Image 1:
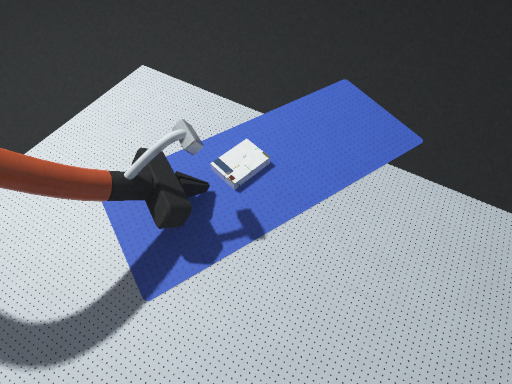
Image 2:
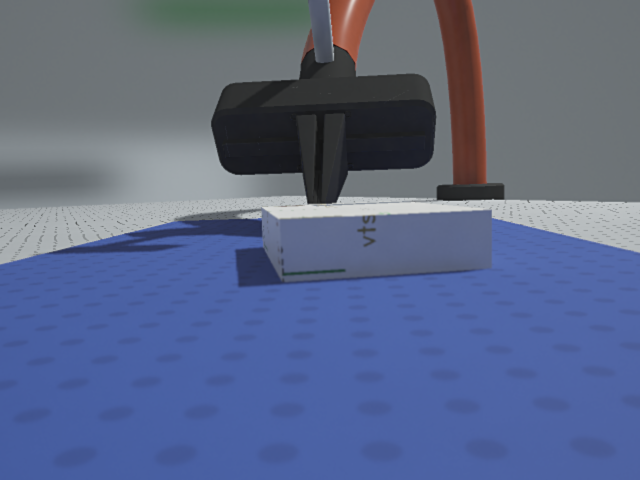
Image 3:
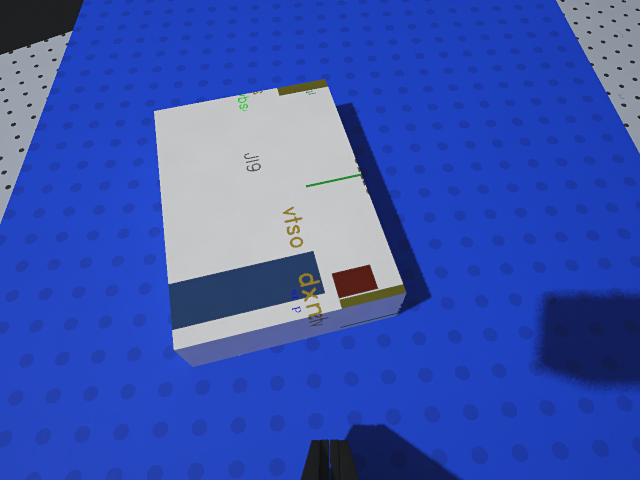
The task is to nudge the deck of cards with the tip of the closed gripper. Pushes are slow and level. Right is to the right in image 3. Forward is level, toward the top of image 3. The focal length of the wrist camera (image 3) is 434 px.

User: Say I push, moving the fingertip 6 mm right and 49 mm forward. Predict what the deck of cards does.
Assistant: It slides, and turns counterclockwise by about 10° (seen from above).

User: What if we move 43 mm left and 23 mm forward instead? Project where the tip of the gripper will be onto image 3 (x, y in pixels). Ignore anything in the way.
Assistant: (184, 371)
